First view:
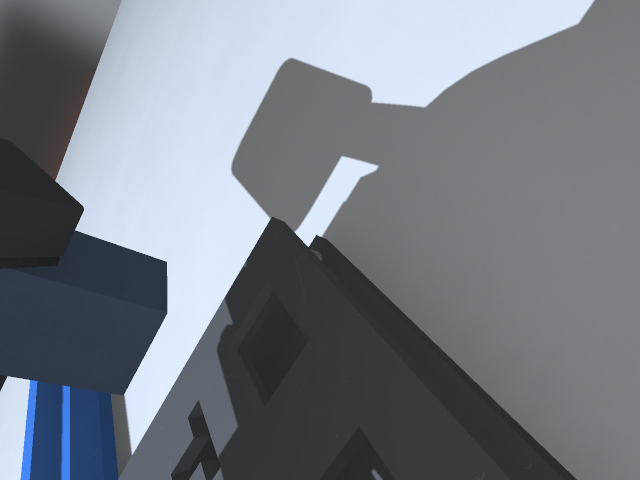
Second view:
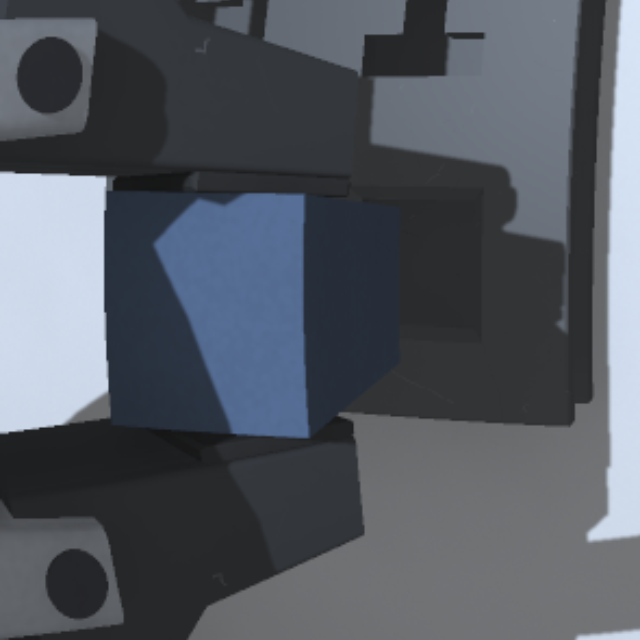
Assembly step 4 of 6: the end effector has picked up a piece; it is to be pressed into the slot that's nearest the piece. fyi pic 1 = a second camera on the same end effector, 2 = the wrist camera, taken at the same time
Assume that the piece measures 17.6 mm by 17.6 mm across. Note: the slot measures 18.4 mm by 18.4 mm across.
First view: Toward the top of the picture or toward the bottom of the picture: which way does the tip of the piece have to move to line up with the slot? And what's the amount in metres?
0.0008 m down
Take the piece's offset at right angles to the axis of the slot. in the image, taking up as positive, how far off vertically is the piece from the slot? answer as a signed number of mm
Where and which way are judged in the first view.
+0.8 mm
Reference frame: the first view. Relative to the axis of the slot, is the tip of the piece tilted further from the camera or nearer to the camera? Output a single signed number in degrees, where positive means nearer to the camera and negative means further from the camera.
10
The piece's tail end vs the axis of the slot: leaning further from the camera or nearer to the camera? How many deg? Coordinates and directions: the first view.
10° further
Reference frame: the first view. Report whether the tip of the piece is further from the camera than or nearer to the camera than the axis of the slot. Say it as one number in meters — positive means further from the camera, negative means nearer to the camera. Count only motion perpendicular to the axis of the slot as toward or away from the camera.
-0.0006
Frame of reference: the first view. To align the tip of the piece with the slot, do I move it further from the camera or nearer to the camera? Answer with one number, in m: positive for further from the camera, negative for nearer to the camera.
0.0006
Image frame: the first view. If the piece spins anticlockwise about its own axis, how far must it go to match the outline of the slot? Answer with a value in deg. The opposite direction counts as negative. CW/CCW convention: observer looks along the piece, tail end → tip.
0
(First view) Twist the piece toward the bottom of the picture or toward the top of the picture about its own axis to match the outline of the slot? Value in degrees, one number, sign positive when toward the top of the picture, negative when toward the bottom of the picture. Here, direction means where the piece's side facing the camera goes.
0
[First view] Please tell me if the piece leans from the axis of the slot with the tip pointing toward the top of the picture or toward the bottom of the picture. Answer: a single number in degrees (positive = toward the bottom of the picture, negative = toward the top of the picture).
6
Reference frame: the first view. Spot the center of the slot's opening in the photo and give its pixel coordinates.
[263, 345]
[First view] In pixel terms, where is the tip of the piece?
[147, 323]
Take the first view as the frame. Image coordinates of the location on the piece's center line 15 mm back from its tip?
[55, 299]
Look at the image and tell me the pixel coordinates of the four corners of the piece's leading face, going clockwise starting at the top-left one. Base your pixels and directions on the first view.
[167, 261], [167, 312], [123, 395], [131, 331]
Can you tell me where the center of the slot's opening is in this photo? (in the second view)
[411, 263]
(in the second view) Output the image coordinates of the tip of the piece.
[327, 283]
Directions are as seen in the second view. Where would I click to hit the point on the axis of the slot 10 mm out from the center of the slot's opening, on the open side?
[384, 267]
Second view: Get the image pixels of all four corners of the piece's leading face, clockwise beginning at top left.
[260, 204], [400, 207], [400, 362], [261, 357]
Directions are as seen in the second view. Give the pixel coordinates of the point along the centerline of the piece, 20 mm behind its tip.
[271, 296]
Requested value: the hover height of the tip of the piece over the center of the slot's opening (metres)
0.0272
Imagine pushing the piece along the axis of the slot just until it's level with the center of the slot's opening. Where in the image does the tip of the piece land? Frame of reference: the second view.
[411, 270]
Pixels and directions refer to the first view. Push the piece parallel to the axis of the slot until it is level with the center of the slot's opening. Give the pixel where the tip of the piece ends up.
[265, 341]
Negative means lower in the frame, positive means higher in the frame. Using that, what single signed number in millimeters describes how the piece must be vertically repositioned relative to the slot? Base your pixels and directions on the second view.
+1.0 mm
